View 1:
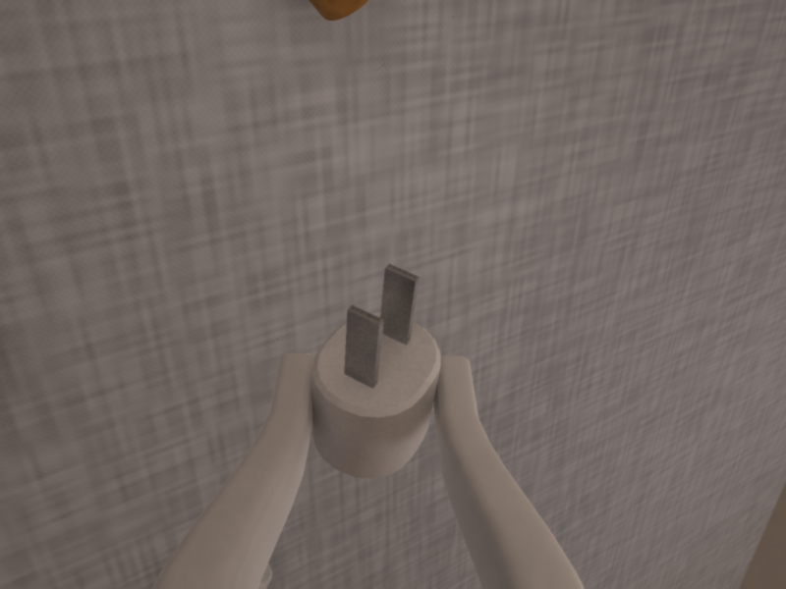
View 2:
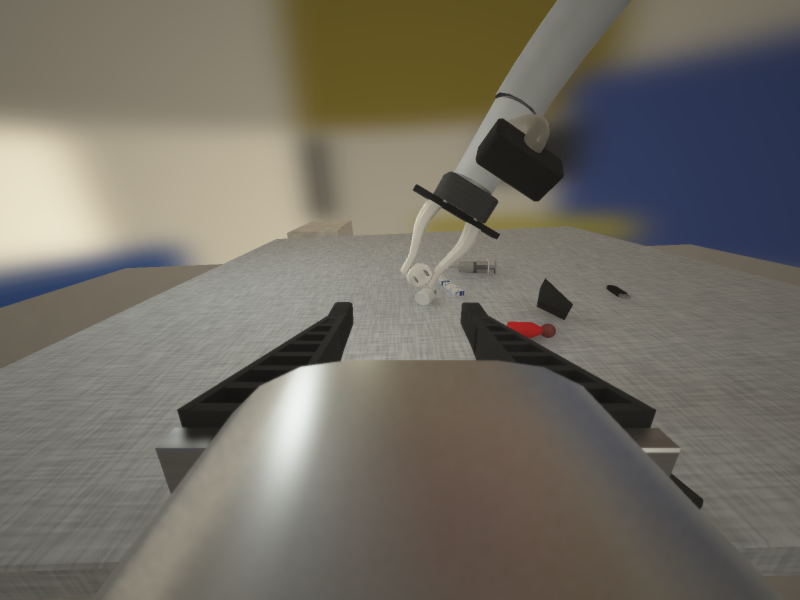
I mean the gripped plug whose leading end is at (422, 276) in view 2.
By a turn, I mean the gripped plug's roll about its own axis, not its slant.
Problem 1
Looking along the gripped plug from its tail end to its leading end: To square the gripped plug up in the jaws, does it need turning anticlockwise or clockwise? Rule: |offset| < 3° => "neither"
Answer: clockwise

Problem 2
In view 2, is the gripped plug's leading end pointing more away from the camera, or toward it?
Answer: toward
